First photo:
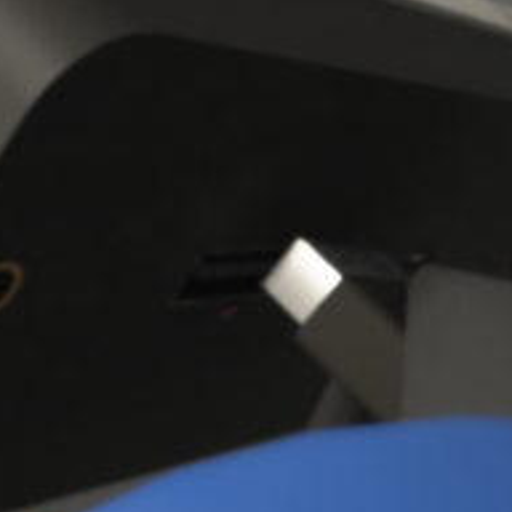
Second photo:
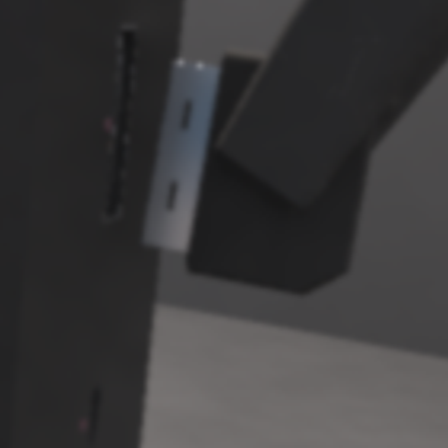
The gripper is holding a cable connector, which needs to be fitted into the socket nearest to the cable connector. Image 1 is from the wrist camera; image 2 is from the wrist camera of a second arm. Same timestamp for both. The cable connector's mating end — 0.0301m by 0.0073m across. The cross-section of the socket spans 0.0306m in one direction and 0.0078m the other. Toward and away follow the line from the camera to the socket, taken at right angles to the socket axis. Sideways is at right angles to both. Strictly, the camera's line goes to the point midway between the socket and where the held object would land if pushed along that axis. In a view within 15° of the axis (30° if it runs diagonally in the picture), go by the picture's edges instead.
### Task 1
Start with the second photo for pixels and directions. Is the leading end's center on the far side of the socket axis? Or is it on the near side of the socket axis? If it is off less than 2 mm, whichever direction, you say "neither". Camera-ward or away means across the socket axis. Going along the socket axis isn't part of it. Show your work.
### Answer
The second photo: leading end at (162, 153), socket at (120, 123)
The first photo: leading end at (327, 267), socket at (255, 272)
Let g be the gap along the axis, d the offset away from the second photo's camera, and s the offset downward in the second photo
s ≈ 4.0 mm
In the second photo it looks 7.3 mm out along the axis: 0.96 g + 0.29 d = 7.3
In the first photo it looks 7.1 mm across the axis (right is positive): 0.95 d + 0.32 s = 7.1
Solving: g = 5.8 mm, d = 6.1 mm
Answer: Far side
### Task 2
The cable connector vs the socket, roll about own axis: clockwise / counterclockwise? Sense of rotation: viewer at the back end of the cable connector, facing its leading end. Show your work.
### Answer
Across its leading end, its midline runs from (146, 243) to (178, 63)
Matched to the socket, that would run from (150, 242) to (175, 62)
So it's rolled about 8° clockwise
Answer: Clockwise
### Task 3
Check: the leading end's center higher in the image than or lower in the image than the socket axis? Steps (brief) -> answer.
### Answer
Leading end at (162, 153), socket at (120, 123)
Gap along the axis ≈ 5.8 mm
Pushed straight in, it lands at (128, 149)
Its miss has a component of 24.5 px toward the bottom of the picture
Scale that way ≈ 6.12 px/mm
Offset = 24.5 / 6.12 = 4.0 mm
Answer: Lower
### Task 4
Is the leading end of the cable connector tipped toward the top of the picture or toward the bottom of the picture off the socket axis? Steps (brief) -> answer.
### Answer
Leading end at (162, 153)
30 mm back along its center line: (342, 185)
If it were straight, that would be at (343, 177)
The difference has a component of 8.3 px toward the bottom of the picture
At about 6.27 px/mm, that's 8.3 / 6.27 = 1.3 mm
Its back end leans asin(1.3 / 30) = 2° that way, so its leading end points toward the top of the picture
Answer: Up
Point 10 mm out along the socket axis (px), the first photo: (306, 323)
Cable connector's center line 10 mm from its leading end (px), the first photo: (380, 317)
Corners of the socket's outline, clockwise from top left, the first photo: (204, 253), (330, 247), (299, 289), (170, 301)
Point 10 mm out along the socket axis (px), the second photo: (180, 130)
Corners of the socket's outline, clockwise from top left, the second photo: (122, 28), (136, 29), (119, 214), (105, 219)
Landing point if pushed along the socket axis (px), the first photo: (298, 238)
